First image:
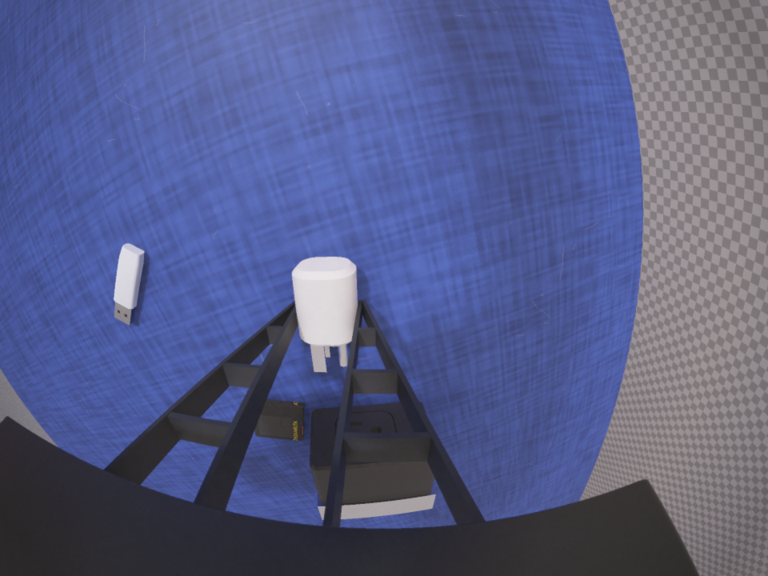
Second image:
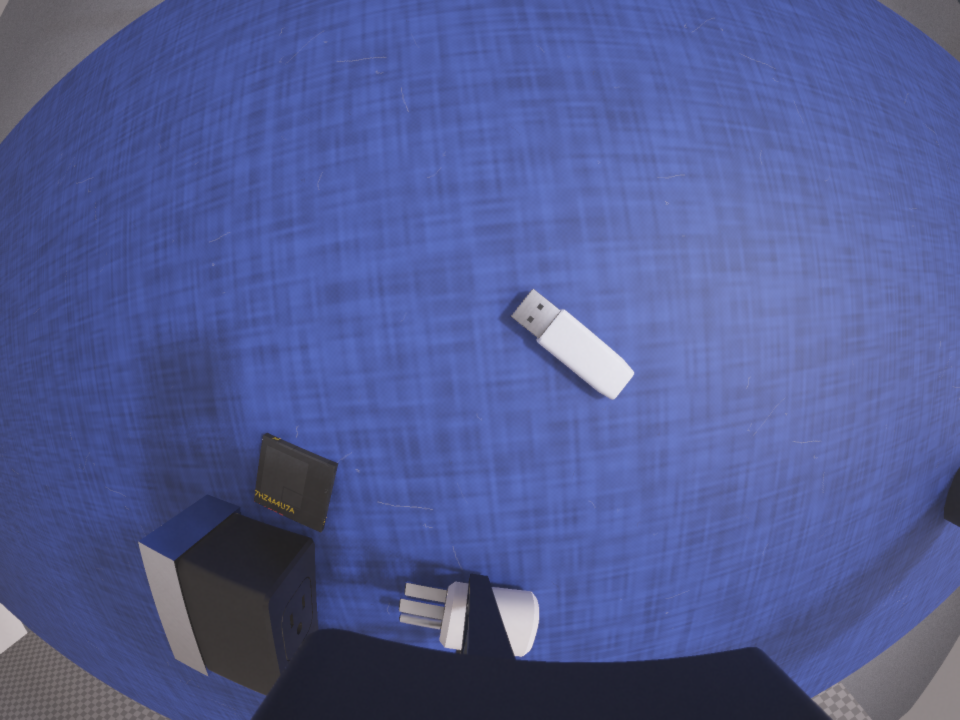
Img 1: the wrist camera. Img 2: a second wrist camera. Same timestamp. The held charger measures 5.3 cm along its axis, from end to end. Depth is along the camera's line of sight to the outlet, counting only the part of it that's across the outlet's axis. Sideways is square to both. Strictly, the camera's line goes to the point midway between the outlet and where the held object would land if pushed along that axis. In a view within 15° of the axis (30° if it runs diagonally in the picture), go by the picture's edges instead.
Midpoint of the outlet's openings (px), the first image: [365, 431]
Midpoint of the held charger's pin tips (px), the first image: [332, 364]
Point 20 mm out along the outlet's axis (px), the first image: [364, 406]
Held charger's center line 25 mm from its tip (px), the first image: [328, 321]
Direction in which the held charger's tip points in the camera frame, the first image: [0.00, 0.92, 0.40]
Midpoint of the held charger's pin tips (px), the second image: [401, 605]
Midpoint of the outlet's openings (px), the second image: [298, 619]
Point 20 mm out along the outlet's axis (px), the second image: [343, 633]
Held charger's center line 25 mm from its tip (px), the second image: [462, 616]
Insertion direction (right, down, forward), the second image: [-0.99, -0.17, 0.01]
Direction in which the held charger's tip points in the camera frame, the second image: [-0.99, -0.17, 0.01]
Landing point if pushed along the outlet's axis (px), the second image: [305, 580]
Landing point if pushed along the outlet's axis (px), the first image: [339, 419]

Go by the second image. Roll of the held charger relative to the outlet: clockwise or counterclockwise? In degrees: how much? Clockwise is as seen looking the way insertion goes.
8° clockwise
